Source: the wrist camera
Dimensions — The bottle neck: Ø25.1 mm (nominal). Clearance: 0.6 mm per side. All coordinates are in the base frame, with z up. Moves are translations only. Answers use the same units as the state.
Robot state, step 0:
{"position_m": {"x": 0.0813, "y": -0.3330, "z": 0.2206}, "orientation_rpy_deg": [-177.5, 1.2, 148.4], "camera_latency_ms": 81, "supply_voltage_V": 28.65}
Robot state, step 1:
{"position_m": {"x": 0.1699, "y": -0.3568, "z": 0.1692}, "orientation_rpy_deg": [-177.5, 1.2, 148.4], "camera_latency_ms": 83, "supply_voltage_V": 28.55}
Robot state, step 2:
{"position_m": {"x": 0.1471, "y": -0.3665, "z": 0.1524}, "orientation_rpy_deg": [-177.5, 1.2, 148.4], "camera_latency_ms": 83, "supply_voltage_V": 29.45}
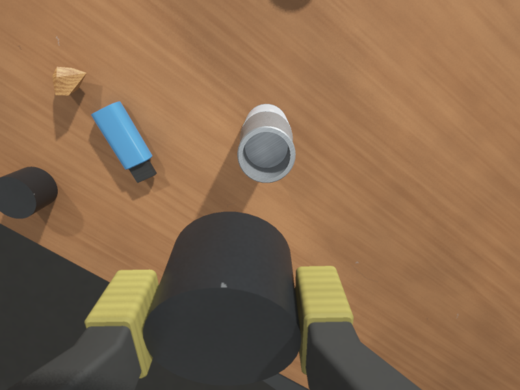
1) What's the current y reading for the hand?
-0.3665 m
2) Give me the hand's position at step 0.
{"x": 0.0813, "y": -0.3330, "z": 0.2206}
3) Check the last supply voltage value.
29.45 V
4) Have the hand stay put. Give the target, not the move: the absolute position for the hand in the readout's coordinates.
{"x": 0.1471, "y": -0.3665, "z": 0.1524}
